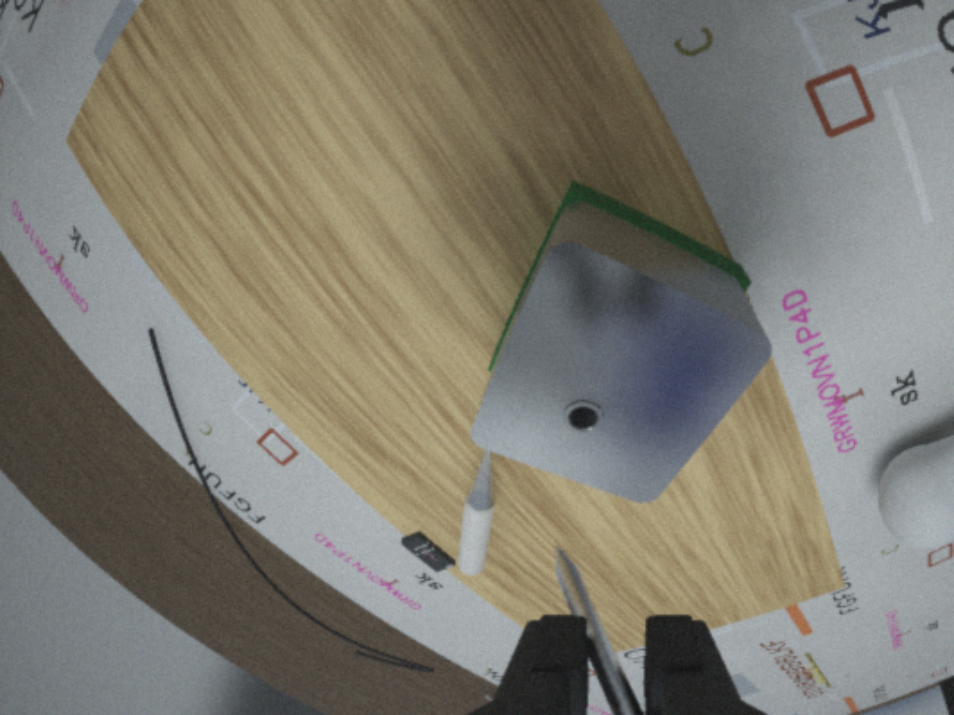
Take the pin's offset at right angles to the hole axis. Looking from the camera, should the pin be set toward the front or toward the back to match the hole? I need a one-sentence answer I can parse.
It should be set toward the front.
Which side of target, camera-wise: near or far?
Far.
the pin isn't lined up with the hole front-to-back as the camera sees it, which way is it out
back, away from the camera
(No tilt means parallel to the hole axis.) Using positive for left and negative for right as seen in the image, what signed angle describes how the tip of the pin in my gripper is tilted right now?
21°
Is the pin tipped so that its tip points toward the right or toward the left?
Its tip points toward the left.
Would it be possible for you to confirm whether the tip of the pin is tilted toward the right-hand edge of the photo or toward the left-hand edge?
It is tilted toward the left-hand edge.
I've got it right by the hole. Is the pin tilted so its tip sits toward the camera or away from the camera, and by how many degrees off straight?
Tip away from the camera, 3°
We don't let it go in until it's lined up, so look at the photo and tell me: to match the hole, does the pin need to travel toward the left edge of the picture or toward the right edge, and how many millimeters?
Toward the right edge, 4 mm
